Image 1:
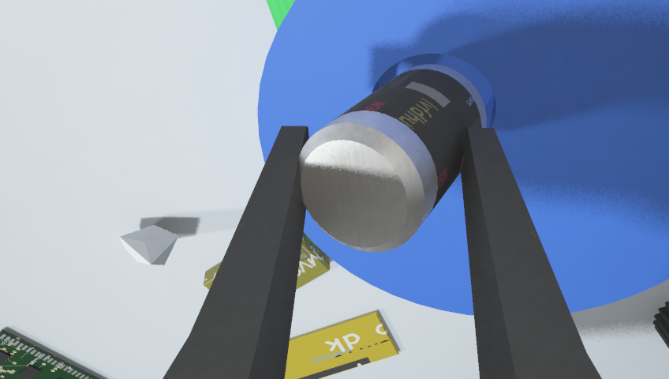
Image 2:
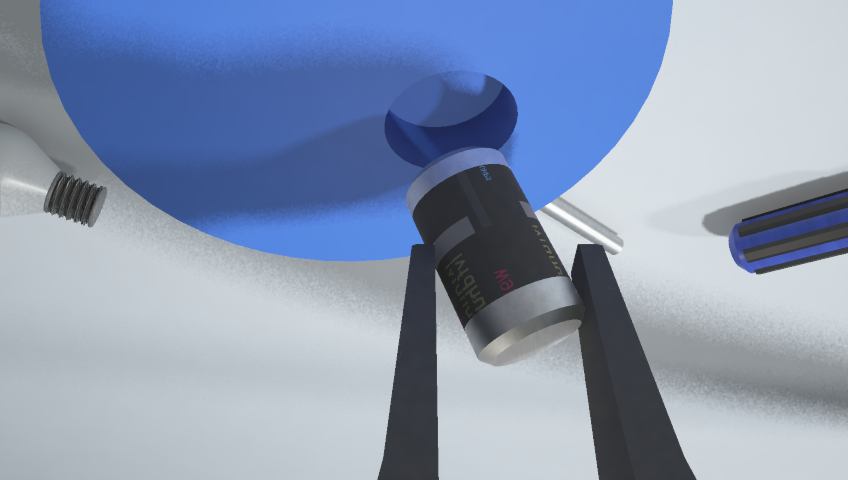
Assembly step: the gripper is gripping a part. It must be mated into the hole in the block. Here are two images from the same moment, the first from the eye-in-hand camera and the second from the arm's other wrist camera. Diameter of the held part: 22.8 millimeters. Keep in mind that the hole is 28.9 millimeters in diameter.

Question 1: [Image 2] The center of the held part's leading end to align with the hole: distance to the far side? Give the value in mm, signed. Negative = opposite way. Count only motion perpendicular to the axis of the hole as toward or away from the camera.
-4.9
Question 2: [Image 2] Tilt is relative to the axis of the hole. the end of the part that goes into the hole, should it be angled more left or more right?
right
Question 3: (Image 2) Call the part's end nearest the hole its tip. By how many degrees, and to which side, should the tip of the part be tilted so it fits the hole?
14° to the right
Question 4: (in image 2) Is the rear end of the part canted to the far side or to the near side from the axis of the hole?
far side
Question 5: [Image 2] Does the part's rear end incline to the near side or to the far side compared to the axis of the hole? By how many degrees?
14° to the far side
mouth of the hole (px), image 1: [431, 110]
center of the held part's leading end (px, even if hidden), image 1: [435, 114]
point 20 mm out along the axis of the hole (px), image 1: [424, 162]
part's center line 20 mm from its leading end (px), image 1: [400, 149]
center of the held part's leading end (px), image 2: [451, 174]
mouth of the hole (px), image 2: [451, 123]
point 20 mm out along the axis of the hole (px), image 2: [465, 194]
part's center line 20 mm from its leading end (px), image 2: [491, 254]
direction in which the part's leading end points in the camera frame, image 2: [-0.39, -0.84, 0.39]
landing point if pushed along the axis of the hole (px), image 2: [445, 141]
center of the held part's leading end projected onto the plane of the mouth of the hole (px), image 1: [438, 91]
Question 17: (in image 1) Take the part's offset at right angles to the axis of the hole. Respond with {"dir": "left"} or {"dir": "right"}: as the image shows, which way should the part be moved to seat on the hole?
{"dir": "left"}
